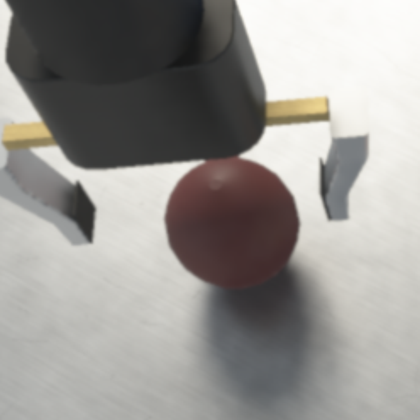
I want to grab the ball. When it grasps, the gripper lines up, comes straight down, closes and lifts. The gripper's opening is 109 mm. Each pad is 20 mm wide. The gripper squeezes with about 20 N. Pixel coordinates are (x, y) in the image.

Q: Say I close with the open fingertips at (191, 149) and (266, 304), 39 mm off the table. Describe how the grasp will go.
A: It's held firmly, and lifts cleanly.
